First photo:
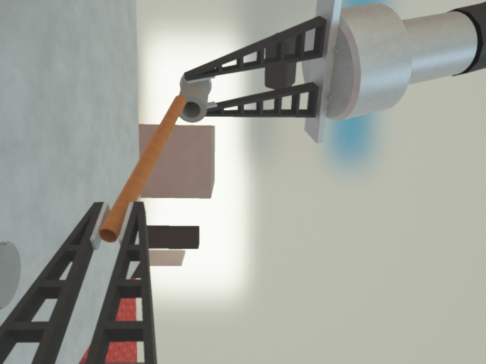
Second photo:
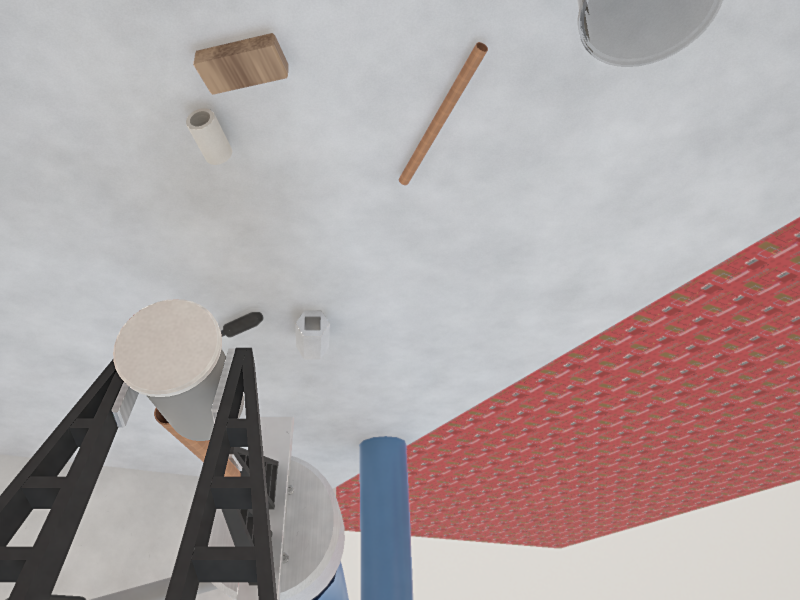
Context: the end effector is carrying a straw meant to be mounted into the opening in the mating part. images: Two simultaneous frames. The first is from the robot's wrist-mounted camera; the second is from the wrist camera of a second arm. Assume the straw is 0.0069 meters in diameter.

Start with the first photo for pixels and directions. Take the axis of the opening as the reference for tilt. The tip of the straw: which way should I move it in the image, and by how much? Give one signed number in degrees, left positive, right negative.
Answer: 7.3°
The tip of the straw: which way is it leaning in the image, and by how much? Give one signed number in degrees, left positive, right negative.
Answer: -7.3°
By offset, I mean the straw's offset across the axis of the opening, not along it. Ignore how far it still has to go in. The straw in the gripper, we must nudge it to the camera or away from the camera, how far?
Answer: Away from the camera, 13 mm.
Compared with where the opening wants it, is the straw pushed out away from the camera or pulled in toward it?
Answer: Pulled in
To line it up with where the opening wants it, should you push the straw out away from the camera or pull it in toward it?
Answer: Push out
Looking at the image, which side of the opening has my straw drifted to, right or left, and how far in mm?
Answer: Left, 7 mm
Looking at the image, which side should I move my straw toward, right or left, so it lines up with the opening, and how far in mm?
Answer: Right, 7 mm
